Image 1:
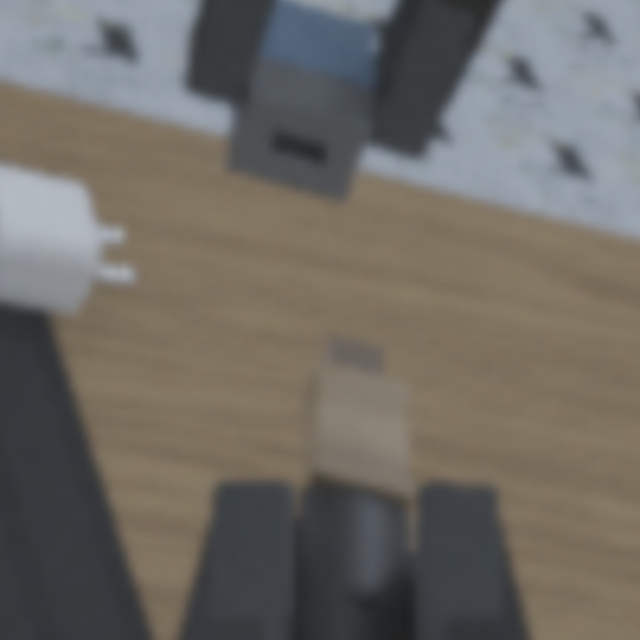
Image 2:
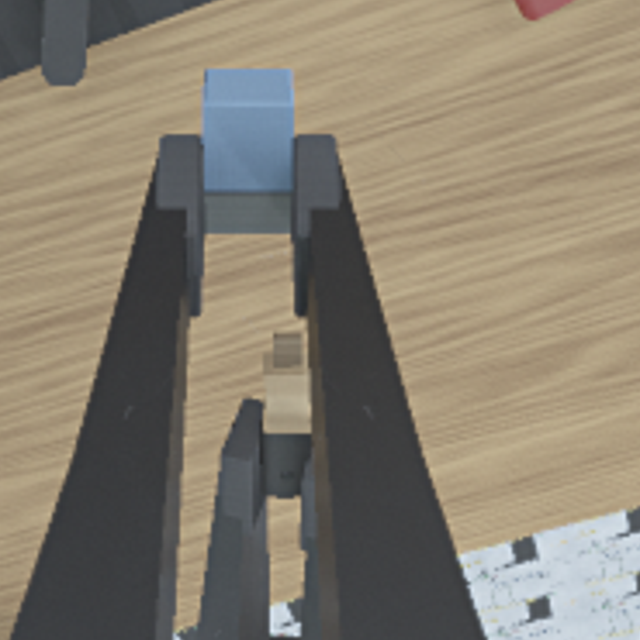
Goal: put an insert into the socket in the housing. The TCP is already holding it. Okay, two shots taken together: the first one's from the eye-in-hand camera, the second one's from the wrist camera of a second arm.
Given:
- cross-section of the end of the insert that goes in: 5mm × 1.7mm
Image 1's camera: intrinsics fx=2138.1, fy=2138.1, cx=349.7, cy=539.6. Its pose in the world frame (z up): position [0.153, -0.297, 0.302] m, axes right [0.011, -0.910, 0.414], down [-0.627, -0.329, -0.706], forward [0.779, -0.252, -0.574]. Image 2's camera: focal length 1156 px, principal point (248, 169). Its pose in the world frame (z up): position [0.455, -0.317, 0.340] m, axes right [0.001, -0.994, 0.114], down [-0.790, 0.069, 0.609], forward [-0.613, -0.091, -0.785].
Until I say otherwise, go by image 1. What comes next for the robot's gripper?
Move the insert 0.0059 m to the left and 0.0044 m toward the viewer. Then guide it straight in.

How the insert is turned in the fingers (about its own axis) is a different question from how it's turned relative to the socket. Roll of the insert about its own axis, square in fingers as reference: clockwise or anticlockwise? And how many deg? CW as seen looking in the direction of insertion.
Can't tell exactly from this view: probably between 23 degrees clockwise and 10 degrees anticlockwise. I'd look again from closer, or from another side.

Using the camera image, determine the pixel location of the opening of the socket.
(298, 149)

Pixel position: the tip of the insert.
(355, 346)

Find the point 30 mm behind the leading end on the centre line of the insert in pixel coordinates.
(354, 563)

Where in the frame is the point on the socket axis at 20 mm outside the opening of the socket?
(293, 254)

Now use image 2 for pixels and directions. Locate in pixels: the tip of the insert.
(288, 335)

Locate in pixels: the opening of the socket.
(248, 216)

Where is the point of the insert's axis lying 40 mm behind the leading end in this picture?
(286, 480)

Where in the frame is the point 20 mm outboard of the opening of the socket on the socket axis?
(248, 310)

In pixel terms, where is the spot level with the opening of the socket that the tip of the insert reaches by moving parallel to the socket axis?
(292, 205)

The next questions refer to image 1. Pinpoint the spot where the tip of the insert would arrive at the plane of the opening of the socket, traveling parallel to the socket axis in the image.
(356, 191)

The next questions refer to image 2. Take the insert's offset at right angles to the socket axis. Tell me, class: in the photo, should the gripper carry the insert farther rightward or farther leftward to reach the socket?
It should carry it farther leftward.

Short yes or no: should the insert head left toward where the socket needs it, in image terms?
Yes
